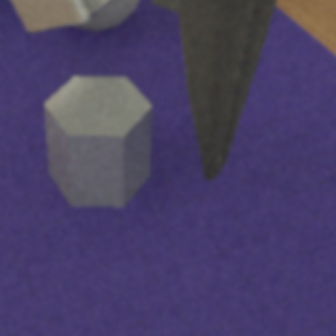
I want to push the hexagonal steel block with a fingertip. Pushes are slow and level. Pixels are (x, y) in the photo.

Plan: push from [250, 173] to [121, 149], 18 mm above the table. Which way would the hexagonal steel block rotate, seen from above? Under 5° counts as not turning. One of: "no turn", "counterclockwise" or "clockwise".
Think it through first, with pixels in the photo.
In the photo, it goes mostly left.
The center of mass is at [98, 141].
The push's line passes through the center of mass.
Pushing left, through the center of mass, slides it with almost no turn.
Answer: no turn
